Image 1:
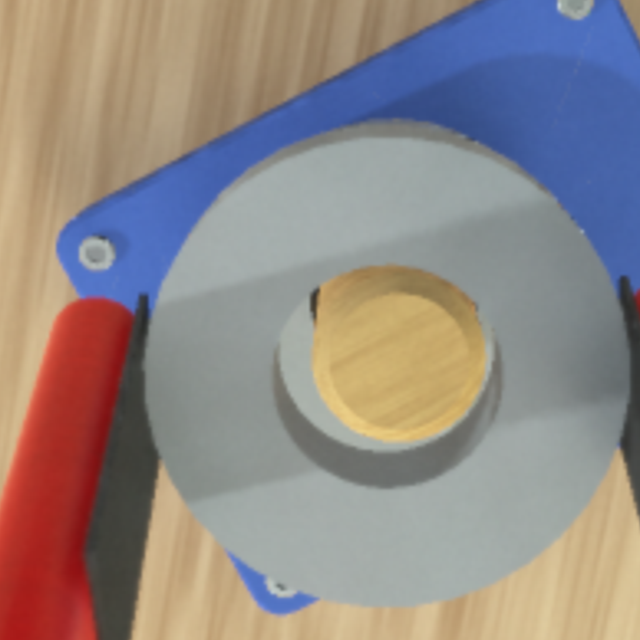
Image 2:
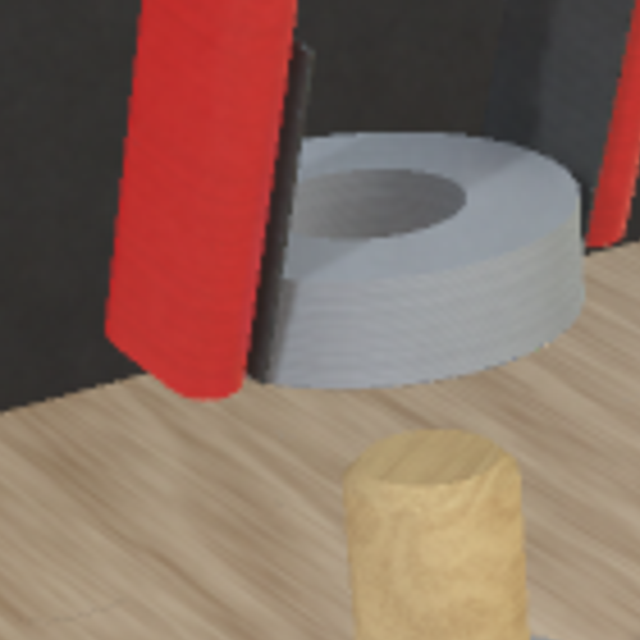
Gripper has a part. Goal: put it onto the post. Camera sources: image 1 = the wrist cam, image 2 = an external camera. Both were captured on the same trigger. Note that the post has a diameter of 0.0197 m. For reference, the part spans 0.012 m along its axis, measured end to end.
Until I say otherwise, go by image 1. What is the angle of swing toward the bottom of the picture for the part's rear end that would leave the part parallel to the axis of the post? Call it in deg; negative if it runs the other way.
0.0
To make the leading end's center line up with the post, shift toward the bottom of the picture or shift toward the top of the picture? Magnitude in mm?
5.6 mm down
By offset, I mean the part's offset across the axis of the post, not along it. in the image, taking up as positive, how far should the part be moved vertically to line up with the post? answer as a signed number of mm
-5.6 mm
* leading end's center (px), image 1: [386, 348]
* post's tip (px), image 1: [399, 362]
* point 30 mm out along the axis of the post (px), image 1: [406, 439]
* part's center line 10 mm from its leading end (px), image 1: [387, 372]
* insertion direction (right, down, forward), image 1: [-0.02, -0.16, 0.99]
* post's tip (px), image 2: [429, 457]
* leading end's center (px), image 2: [373, 309]
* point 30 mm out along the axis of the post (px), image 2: [410, 197]
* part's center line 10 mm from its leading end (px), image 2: [367, 221]
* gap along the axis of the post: 16.5 mm
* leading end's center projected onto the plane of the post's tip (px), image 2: [384, 448]
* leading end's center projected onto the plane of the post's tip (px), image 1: [384, 313]
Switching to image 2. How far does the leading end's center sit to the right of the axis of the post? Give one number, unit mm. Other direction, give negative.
-4.9
